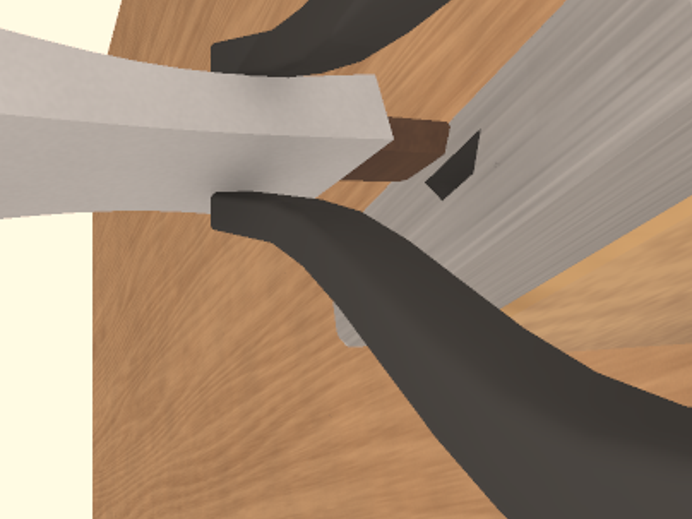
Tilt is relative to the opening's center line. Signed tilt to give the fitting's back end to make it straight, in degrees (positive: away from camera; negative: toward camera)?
+15°

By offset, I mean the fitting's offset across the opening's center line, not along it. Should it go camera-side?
No.

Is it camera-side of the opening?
Yes.

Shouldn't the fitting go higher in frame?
No
